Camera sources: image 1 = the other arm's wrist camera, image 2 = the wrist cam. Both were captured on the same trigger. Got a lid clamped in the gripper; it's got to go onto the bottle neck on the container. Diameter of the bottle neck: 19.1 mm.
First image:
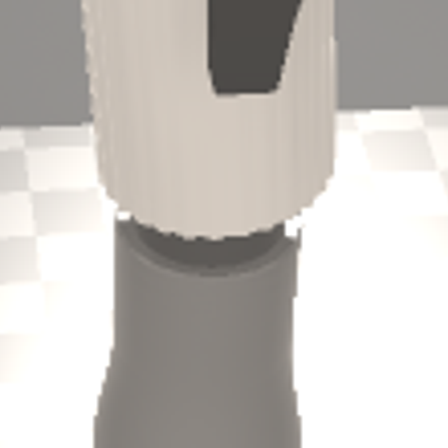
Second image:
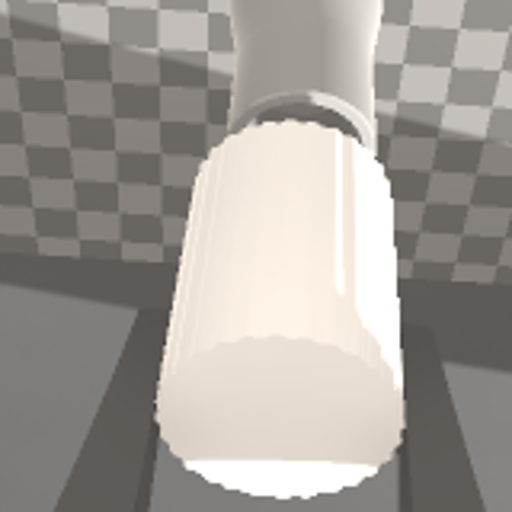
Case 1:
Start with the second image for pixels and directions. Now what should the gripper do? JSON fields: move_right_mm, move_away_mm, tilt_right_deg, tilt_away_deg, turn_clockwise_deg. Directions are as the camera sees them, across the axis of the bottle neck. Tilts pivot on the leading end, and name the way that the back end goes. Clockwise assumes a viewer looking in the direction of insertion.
{"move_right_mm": 0.9, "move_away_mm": -0.3, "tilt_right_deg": 1, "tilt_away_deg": 5, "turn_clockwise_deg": 0}
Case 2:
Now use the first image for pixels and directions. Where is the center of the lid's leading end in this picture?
(216, 160)
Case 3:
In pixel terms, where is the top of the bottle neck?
(208, 217)
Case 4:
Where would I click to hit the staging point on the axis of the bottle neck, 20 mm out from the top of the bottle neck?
(217, 57)
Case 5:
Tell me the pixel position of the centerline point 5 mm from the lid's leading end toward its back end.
(214, 120)
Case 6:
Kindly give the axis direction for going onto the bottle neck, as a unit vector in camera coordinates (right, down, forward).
[-0.02, 0.75, 0.66]
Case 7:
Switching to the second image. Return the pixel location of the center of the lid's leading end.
(292, 198)
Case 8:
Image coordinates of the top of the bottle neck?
(301, 149)
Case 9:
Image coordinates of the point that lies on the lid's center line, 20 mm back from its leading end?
(284, 329)
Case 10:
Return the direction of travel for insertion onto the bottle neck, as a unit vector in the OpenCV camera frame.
[0.03, -0.59, 0.81]
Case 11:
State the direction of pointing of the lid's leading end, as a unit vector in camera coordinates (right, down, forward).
[0.04, -0.51, 0.86]
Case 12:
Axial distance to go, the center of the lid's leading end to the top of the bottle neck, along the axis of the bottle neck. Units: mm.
8 mm
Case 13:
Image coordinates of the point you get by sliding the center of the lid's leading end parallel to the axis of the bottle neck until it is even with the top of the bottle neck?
(294, 150)
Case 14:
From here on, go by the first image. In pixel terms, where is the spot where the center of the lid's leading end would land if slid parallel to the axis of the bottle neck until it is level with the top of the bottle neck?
(213, 222)
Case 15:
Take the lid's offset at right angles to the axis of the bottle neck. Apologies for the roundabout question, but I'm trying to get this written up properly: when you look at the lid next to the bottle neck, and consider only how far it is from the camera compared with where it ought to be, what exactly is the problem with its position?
It's too close to the camera
